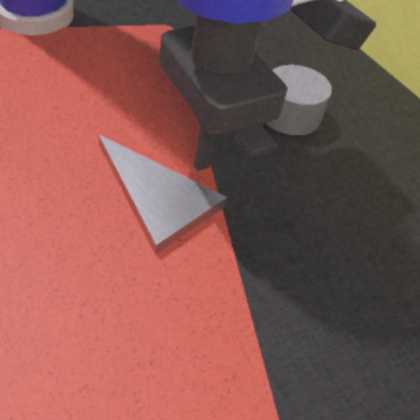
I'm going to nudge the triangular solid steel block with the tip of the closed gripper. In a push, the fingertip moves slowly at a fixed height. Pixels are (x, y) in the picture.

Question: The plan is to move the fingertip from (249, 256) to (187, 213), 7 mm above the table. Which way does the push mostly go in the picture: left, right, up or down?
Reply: left

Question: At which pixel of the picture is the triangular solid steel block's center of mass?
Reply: (157, 194)

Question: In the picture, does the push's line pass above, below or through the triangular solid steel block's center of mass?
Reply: Through it

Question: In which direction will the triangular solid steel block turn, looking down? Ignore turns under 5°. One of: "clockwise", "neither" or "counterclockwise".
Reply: neither
